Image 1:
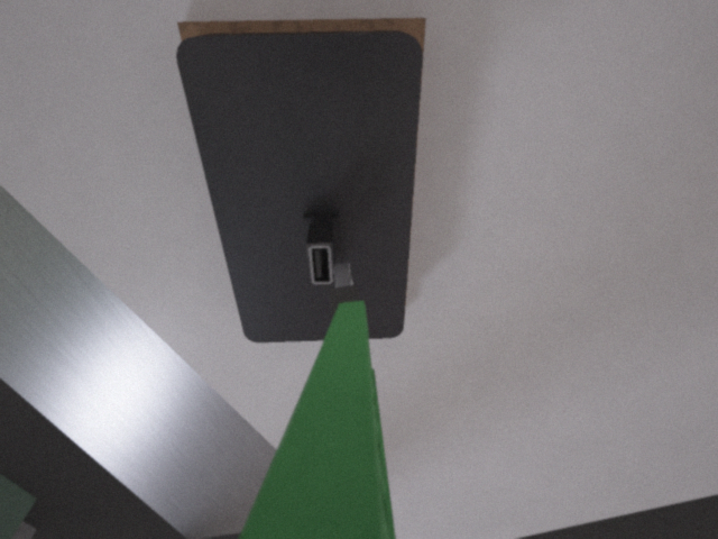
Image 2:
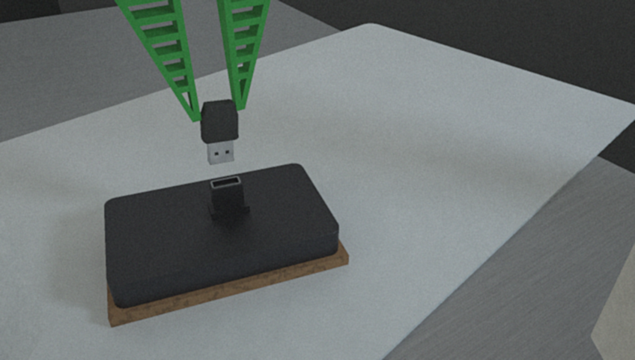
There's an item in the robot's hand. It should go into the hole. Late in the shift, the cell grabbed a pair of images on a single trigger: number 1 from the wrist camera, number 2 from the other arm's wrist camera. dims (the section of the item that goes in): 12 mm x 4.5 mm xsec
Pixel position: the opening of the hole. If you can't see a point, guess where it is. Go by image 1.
(320, 265)

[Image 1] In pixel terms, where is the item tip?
(344, 279)

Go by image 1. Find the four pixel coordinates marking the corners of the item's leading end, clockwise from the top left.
(332, 264), (348, 262), (354, 293), (339, 295)

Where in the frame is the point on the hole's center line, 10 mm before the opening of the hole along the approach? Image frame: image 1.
(319, 285)

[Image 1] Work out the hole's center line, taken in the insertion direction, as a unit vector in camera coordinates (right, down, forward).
[-0.04, -0.56, 0.83]

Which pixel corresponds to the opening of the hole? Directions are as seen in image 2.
(225, 182)

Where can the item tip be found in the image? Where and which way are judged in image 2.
(220, 161)

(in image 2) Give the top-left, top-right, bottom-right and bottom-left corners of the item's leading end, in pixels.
(207, 161), (231, 157), (234, 161), (210, 165)

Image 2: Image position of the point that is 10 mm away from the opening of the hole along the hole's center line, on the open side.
(223, 165)

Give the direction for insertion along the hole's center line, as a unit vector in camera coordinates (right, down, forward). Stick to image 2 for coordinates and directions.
[-0.01, 0.81, 0.58]

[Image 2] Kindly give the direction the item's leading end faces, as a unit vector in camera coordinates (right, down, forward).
[-0.07, 0.86, 0.50]

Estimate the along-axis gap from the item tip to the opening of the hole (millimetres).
7.8 mm

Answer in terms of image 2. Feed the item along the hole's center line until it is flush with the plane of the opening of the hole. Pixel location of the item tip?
(222, 174)

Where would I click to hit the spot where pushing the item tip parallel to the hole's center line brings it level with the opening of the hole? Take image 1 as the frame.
(344, 264)

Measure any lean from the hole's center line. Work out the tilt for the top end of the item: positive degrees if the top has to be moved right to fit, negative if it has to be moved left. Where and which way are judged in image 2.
-4.3°

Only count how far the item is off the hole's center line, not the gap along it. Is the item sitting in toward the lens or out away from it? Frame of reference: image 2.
out

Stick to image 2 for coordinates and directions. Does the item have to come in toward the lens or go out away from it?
in

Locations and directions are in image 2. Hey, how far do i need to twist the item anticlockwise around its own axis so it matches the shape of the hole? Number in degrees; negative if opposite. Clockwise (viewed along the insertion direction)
-6.6

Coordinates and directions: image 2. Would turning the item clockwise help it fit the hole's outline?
Yes.

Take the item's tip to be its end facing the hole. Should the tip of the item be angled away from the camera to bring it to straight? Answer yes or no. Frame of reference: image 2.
yes

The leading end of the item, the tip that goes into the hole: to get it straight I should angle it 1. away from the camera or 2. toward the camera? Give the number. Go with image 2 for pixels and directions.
1
